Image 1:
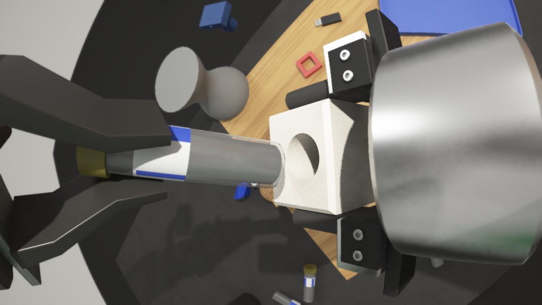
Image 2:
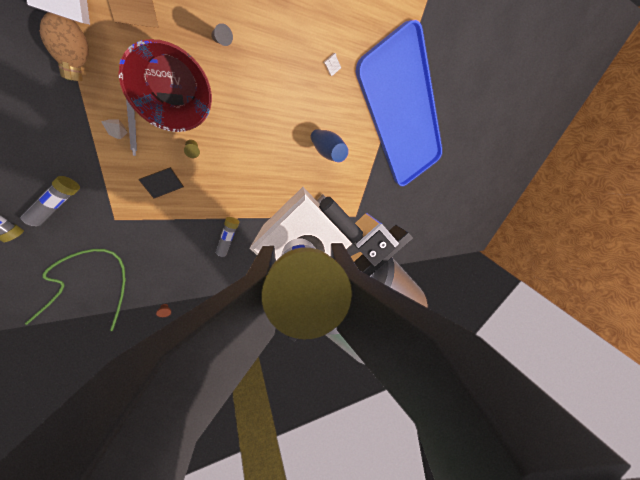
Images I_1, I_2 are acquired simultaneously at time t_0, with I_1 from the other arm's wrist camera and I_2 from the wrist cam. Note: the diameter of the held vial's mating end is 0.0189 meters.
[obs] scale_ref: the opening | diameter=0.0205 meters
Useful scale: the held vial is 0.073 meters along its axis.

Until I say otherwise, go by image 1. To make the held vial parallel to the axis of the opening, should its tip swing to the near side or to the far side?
far side
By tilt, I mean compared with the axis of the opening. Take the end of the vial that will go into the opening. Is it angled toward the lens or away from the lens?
Toward the lens
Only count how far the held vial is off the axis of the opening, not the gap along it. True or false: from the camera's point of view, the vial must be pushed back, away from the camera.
False
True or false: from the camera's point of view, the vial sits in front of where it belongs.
False
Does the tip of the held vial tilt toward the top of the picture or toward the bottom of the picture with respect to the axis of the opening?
down
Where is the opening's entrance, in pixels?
(301, 157)
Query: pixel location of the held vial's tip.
(274, 165)
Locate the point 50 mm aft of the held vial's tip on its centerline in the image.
(147, 149)
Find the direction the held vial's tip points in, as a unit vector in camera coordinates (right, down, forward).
[0.89, 0.12, 0.44]
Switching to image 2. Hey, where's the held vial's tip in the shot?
(299, 255)
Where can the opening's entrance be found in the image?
(307, 251)
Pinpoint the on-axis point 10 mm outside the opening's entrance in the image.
(308, 257)
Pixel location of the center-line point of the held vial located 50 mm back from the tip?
(303, 276)
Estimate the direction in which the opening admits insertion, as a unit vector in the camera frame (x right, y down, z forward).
[-0.08, -0.28, 0.96]
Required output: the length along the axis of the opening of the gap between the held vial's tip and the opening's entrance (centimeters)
1.1 cm
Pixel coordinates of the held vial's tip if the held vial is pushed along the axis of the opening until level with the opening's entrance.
(299, 249)
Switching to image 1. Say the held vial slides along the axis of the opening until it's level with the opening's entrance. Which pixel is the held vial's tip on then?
(295, 163)
